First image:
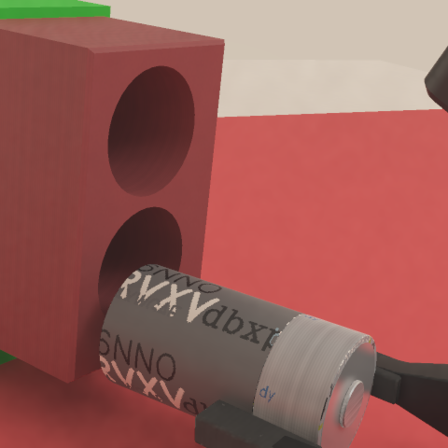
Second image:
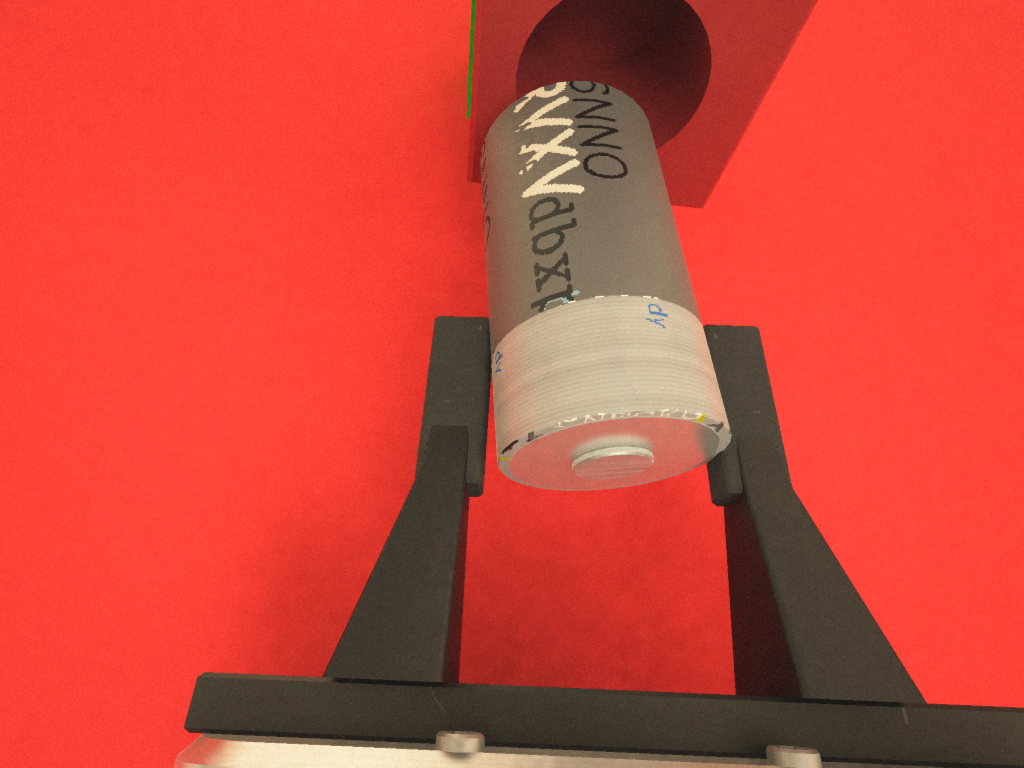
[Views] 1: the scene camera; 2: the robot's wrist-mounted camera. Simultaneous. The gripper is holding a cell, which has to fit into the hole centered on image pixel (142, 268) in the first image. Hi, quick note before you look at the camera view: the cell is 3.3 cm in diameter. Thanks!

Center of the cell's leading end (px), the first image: (136, 323)
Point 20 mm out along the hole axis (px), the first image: (201, 290)
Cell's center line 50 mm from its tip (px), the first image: (306, 387)
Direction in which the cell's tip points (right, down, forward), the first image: [-0.85, -0.25, 0.47]
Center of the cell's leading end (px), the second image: (565, 159)
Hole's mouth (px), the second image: (610, 86)
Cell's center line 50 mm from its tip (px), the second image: (601, 390)
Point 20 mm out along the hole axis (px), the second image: (616, 163)
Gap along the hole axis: 4.3 mm
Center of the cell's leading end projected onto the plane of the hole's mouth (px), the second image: (565, 144)
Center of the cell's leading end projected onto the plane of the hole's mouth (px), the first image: (124, 318)

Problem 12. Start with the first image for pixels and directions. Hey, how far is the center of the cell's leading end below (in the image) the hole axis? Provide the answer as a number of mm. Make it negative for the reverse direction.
14.1

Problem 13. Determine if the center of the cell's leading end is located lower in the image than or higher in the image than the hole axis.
Lower

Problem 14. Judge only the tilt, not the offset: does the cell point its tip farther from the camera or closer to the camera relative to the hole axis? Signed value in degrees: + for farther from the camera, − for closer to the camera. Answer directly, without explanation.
-6

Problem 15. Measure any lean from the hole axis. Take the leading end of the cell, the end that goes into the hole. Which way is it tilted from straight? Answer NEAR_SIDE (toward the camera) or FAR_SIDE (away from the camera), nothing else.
NEAR_SIDE

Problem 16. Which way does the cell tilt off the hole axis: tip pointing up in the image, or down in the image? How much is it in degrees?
Down, 2°

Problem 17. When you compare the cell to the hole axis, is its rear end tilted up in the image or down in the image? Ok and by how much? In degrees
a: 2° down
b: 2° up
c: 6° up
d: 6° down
b

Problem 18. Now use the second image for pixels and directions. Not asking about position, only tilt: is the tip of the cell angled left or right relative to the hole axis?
Left

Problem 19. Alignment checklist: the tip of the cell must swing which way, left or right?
right
